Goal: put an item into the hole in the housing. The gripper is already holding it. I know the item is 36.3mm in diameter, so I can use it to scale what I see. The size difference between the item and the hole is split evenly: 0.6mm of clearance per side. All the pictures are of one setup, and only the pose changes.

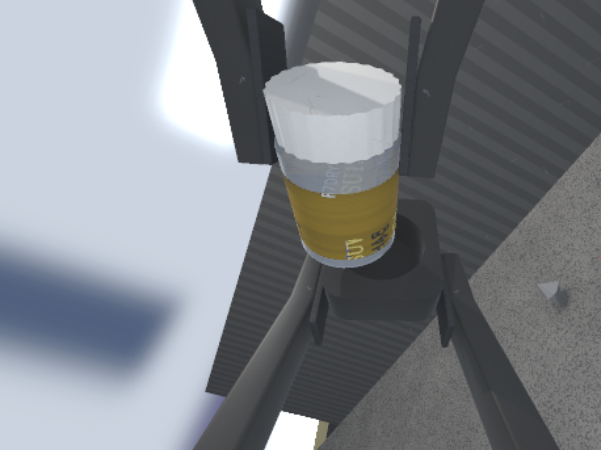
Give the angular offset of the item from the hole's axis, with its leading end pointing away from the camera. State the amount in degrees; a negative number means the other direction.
-4
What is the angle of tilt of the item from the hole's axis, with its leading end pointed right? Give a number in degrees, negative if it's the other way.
-1
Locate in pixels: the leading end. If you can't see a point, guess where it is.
(349, 233)
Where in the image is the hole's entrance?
(381, 242)
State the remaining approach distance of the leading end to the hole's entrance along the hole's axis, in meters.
0.011 m

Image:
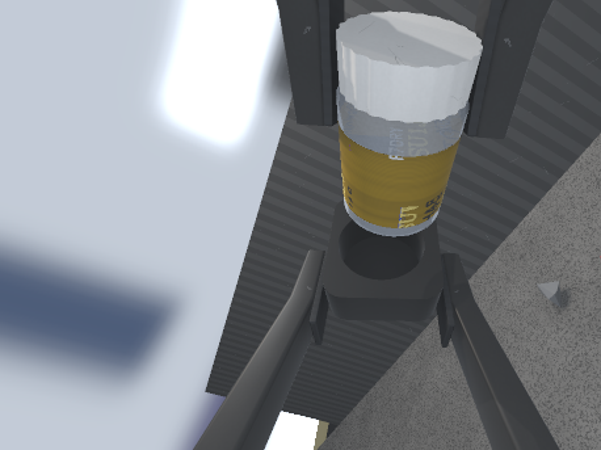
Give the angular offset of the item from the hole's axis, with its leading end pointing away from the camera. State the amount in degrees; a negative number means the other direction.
1
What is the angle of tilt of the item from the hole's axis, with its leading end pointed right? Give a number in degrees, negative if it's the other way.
-2
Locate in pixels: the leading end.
(391, 202)
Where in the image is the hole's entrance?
(381, 242)
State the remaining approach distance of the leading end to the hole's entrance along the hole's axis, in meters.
0.021 m

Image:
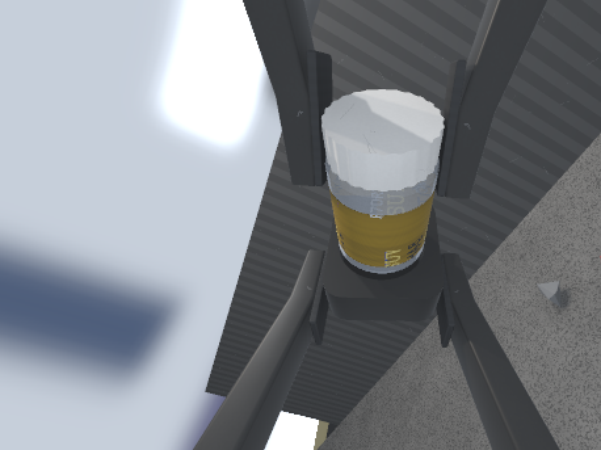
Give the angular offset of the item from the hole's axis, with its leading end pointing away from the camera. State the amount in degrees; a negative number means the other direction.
0
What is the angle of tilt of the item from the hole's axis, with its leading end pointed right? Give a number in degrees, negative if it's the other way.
0
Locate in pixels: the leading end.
(381, 239)
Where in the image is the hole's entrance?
(381, 242)
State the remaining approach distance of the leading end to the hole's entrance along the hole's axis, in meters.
0.002 m

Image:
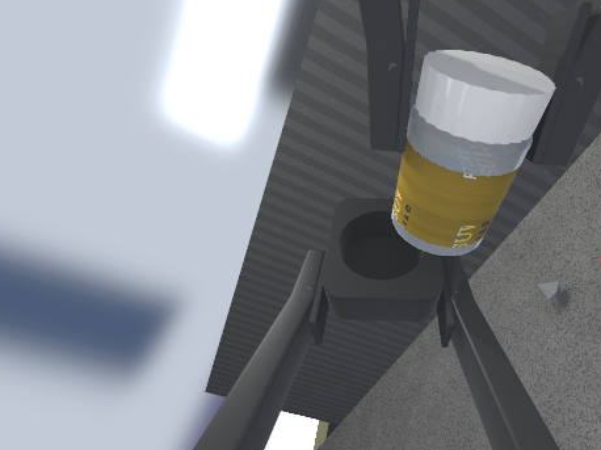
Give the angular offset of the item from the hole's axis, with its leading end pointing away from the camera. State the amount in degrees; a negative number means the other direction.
-7
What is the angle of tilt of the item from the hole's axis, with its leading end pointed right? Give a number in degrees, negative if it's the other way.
-5
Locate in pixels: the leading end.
(436, 224)
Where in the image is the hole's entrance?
(381, 242)
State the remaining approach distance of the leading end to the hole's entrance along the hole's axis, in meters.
0.014 m

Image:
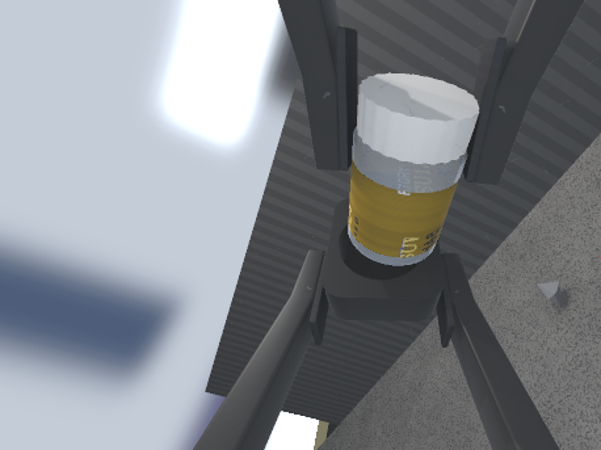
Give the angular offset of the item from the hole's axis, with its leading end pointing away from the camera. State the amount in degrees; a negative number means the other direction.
-7
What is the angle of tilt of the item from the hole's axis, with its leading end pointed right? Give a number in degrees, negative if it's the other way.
-6
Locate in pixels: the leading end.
(391, 234)
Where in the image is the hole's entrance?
(381, 242)
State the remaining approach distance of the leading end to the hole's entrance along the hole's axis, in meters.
0.007 m

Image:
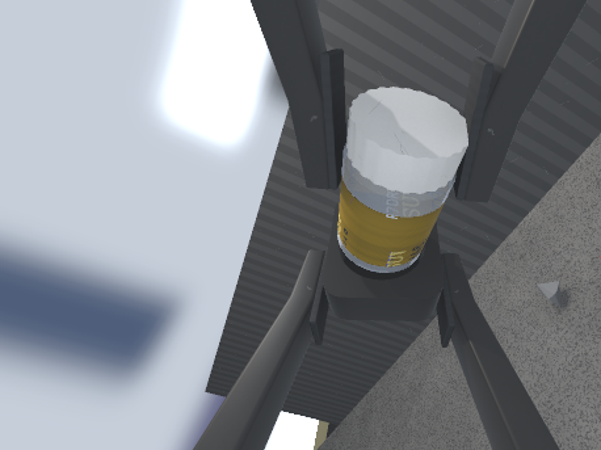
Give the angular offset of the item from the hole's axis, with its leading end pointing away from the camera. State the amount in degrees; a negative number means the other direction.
1
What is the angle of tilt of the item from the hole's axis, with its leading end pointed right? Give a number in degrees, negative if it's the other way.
-9
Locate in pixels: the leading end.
(380, 238)
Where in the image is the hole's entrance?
(381, 242)
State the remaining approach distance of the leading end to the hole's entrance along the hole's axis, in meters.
0.003 m

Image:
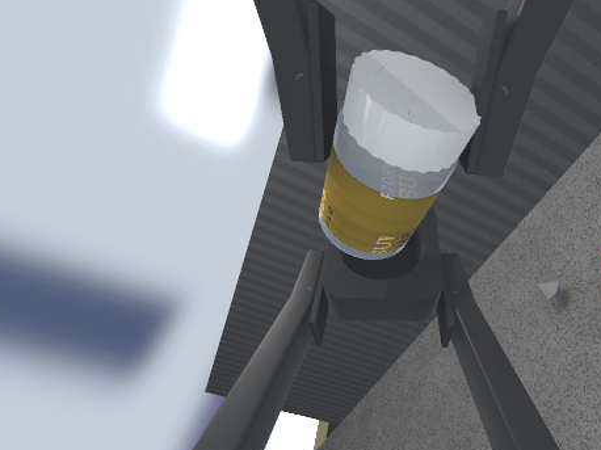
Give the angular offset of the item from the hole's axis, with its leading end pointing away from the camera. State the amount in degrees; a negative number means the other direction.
3
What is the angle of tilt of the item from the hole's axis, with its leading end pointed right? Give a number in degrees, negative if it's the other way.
-16
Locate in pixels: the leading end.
(365, 222)
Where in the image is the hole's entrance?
(381, 242)
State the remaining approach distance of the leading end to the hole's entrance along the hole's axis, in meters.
0.014 m

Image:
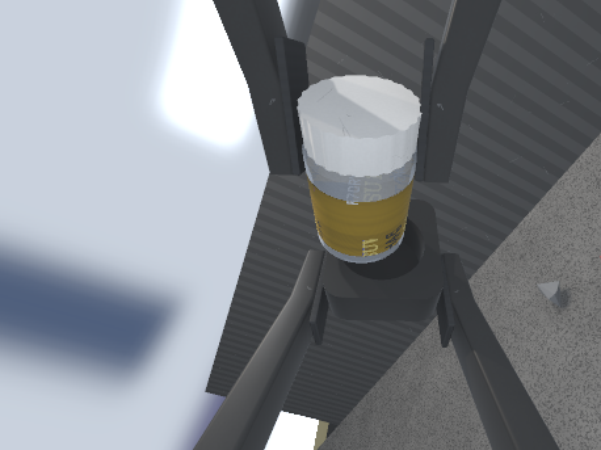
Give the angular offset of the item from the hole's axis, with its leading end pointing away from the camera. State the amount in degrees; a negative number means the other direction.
0
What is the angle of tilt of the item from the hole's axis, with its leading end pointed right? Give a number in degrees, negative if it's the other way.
-2
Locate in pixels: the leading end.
(361, 230)
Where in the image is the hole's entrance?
(381, 242)
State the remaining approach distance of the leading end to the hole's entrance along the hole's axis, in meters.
0.005 m
